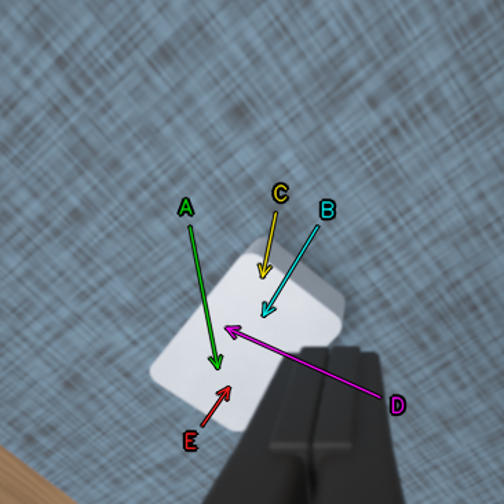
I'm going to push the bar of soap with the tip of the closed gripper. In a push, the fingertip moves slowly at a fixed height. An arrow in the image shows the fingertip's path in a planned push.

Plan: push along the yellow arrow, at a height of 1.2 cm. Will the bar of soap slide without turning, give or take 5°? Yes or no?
Yes
